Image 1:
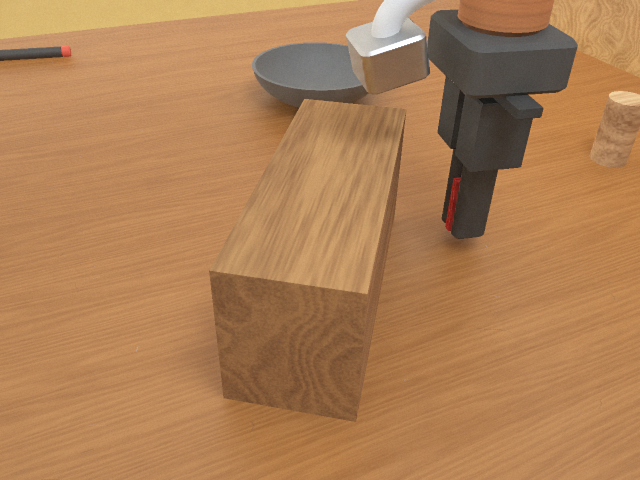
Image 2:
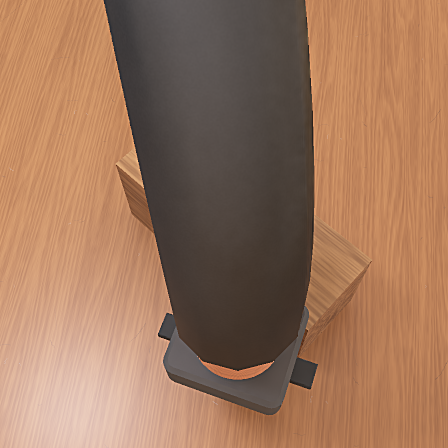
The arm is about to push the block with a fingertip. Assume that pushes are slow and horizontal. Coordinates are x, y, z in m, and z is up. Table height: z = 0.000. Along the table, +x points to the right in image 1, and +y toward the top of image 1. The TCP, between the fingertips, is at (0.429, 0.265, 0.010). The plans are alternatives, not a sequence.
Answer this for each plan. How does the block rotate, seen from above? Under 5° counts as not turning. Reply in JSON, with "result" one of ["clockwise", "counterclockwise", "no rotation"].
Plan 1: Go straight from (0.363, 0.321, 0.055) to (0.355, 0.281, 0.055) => {"result": "no rotation"}
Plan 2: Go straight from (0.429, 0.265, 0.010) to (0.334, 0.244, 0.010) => {"result": "counterclockwise"}
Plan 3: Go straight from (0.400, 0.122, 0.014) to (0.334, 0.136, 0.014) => {"result": "clockwise"}
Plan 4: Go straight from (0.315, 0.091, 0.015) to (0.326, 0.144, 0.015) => {"result": "no rotation"}
